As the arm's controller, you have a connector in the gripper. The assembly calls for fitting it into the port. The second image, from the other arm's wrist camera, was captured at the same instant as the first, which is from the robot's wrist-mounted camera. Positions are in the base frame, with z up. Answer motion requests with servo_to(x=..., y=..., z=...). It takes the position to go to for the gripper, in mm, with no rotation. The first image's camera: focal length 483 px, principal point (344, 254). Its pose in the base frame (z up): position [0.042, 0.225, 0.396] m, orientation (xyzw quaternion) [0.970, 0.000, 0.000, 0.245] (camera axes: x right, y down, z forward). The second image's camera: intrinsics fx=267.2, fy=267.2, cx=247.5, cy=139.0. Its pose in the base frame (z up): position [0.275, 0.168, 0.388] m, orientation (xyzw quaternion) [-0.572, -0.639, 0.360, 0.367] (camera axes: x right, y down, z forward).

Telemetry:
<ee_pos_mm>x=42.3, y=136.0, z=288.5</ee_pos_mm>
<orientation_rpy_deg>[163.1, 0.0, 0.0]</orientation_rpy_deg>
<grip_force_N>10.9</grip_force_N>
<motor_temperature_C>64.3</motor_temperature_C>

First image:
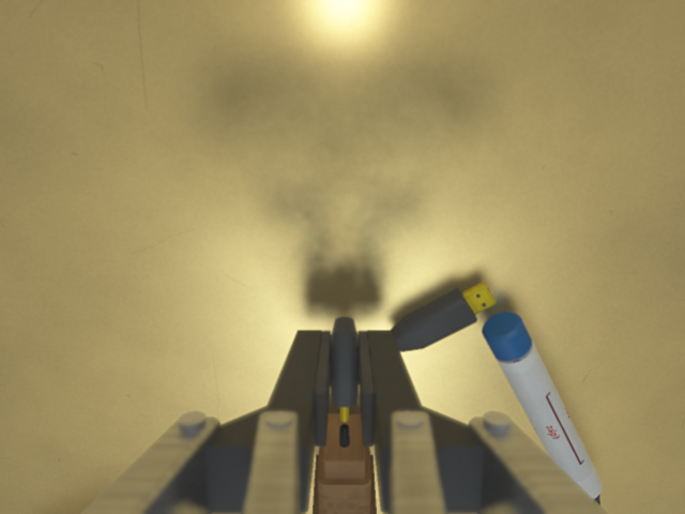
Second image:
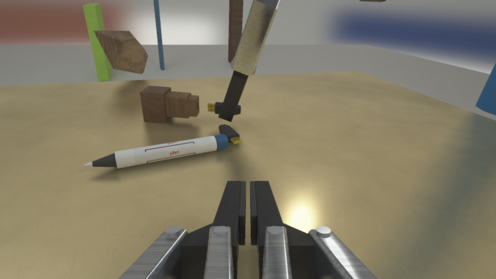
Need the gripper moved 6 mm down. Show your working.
Now at x=42.3, y=136.0, z=288.5
Move by x=0.0, y=0.0, z=-6.0
x: 42.3 + 0.0 = 42.3
y: 136.0 + 0.0 = 136.0
z: 288.5 - 6.0 = 282.5
Answer: servo_to(x=42.3, y=136.0, z=282.5)

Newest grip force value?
10.9 N
